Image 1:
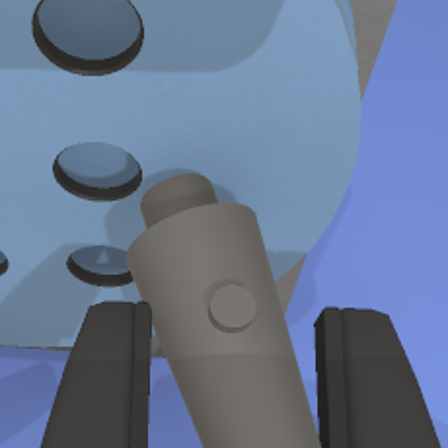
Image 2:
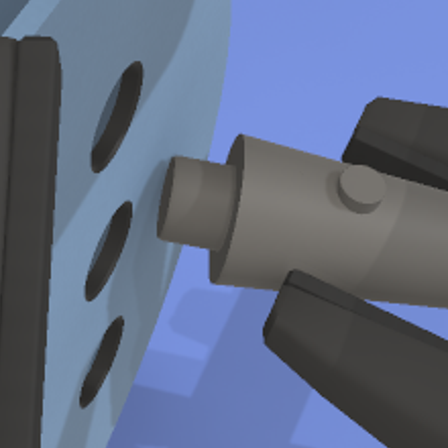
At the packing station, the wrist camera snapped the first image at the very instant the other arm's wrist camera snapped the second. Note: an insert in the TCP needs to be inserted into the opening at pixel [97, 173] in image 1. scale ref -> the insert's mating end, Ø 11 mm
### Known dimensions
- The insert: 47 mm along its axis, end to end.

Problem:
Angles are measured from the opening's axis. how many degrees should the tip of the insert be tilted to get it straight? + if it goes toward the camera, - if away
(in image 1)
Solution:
-7°

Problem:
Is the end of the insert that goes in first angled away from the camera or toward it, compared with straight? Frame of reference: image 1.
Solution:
toward

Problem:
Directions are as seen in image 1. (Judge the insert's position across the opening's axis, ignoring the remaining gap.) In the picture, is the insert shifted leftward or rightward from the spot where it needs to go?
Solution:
It's shifted rightward.

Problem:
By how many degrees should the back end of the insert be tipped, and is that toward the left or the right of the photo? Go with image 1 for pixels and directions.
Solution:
21°, toward the left.
